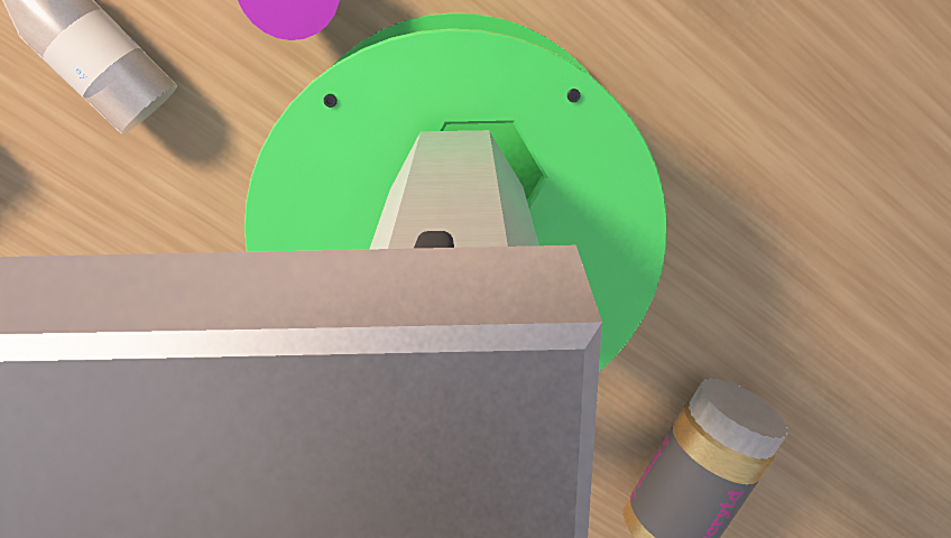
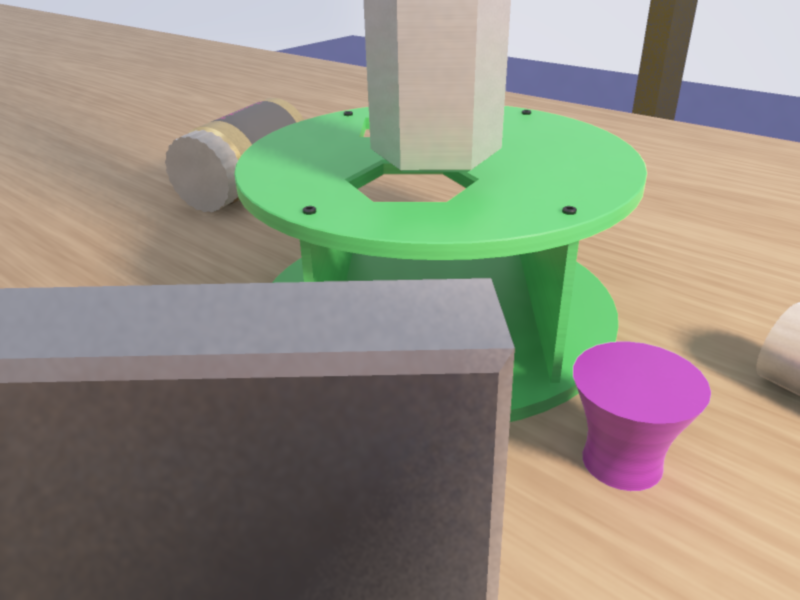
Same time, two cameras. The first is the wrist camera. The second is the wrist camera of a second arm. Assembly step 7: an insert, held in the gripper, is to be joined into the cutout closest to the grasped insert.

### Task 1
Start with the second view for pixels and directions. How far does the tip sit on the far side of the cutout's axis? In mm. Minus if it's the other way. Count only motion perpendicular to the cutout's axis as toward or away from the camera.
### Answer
-0.5
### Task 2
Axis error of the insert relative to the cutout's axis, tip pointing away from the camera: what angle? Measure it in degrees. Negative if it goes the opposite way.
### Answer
+2
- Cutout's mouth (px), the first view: (480, 179)
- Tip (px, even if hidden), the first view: (456, 187)
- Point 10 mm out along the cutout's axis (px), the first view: (481, 188)
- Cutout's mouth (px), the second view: (411, 179)
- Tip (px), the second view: (435, 151)
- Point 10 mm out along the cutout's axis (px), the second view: (411, 149)
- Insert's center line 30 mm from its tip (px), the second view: (436, 54)
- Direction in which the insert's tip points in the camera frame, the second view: [0.02, 0.84, 0.54]
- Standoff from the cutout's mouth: 9.4 mm
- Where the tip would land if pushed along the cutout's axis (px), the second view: (435, 179)
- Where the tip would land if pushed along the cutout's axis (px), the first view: (456, 178)
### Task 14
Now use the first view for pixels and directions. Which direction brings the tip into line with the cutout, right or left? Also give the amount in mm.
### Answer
Right, 7.8 mm
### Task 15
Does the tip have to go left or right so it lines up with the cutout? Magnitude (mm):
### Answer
Right, 7.8 mm
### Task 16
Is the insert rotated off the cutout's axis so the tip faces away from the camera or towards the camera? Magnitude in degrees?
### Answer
Away, 2°
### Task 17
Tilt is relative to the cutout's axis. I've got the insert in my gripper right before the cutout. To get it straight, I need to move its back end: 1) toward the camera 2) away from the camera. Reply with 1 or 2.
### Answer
2
